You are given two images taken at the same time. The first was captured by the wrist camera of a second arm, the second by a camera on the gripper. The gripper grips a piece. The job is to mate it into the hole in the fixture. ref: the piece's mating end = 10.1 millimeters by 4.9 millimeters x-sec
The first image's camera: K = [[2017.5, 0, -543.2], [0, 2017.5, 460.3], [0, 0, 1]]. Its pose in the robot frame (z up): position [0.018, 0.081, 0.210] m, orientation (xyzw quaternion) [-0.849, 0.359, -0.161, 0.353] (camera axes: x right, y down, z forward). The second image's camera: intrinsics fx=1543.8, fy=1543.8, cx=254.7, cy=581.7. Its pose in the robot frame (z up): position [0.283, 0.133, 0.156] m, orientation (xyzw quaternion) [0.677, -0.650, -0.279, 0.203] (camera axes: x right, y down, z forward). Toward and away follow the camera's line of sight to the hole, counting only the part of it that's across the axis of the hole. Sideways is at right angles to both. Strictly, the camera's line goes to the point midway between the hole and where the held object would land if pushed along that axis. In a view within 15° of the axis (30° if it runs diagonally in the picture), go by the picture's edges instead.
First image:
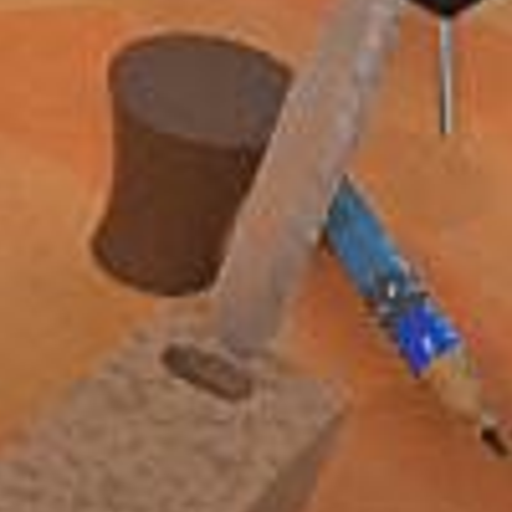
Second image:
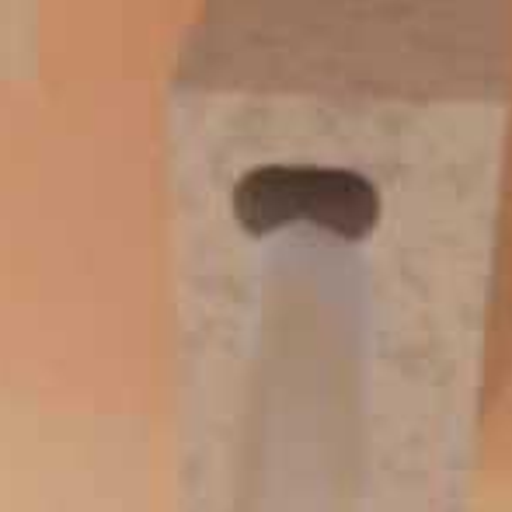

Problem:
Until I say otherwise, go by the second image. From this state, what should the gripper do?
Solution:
Tilt the piece's back end 2.2° left and 3.3° to the near side, pivoting on its leading end. Turn it 26.5° counterclockwise, as seen from its back end. Move the piece 1.7 mm left. Then guide it straight in.
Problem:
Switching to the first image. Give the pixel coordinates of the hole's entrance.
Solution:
(208, 372)
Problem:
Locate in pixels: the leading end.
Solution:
(232, 343)
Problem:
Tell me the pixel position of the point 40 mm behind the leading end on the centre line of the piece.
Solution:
(335, 84)
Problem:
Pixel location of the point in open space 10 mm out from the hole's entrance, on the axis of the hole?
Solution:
(230, 312)
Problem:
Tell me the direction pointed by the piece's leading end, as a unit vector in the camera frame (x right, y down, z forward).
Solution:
[0.00, 0.67, 0.74]
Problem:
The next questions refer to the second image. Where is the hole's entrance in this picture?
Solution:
(305, 206)
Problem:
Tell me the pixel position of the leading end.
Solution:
(319, 244)
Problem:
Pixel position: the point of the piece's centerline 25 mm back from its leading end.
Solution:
(299, 440)
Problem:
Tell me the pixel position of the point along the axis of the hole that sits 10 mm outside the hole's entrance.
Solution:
(293, 264)
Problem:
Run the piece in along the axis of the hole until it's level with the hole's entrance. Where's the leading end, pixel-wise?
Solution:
(325, 209)
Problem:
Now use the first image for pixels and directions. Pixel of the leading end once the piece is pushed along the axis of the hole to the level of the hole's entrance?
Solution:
(218, 379)
